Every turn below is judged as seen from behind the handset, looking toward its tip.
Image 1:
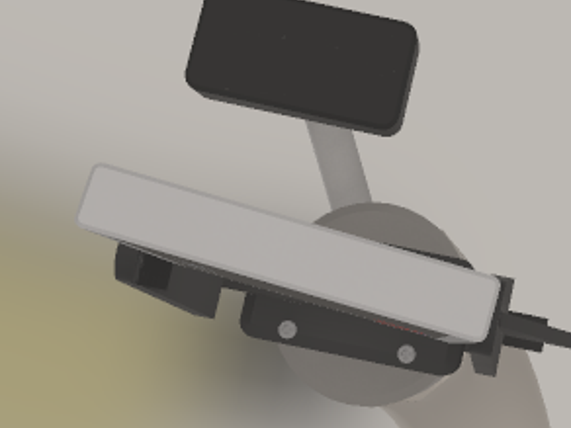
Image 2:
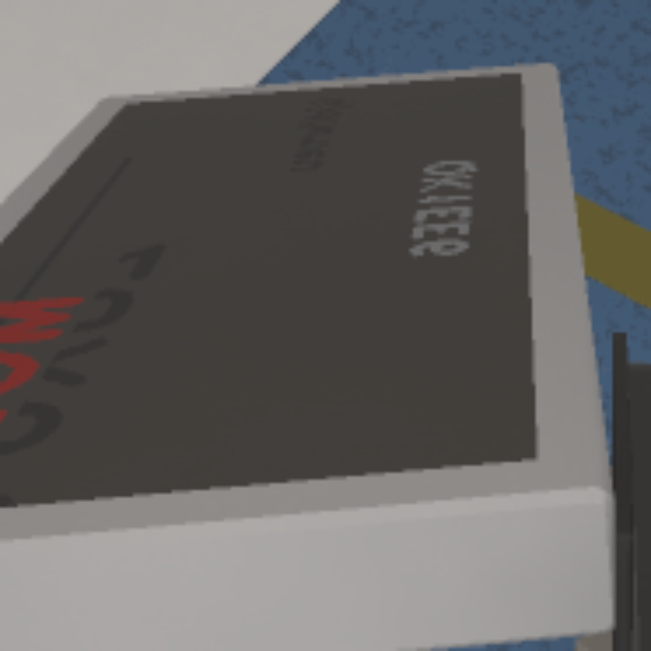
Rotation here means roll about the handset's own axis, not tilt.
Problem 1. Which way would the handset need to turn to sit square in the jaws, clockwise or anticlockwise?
Clockwise
